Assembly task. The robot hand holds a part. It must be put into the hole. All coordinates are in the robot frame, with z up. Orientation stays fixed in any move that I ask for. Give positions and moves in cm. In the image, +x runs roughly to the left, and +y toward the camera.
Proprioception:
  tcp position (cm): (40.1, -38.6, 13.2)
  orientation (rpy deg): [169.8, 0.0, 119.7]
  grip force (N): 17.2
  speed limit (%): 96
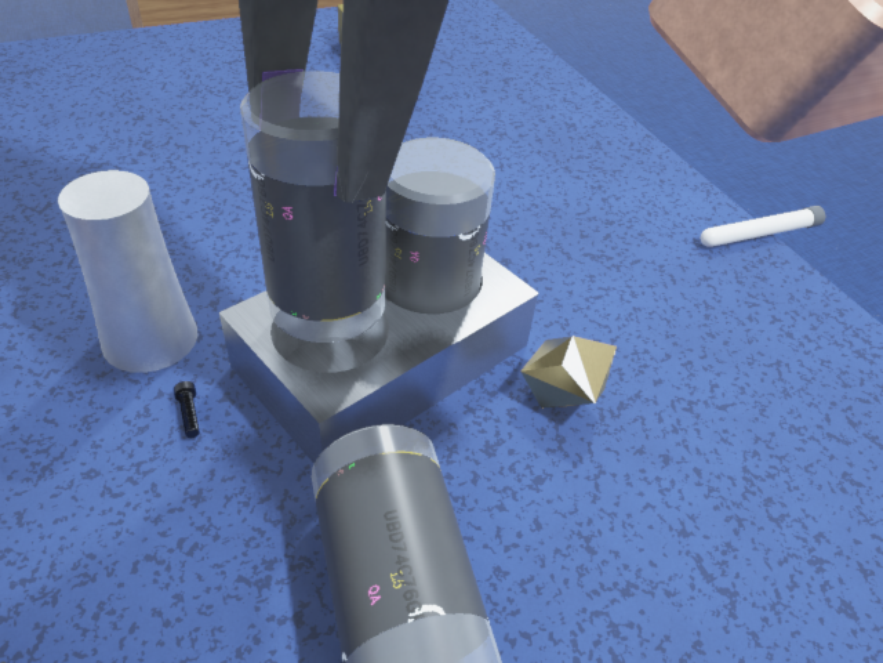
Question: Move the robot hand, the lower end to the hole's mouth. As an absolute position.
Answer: (40.1, -38.5, 12.2)

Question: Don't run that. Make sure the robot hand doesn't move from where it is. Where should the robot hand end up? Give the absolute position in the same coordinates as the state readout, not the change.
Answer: (40.1, -38.6, 13.2)
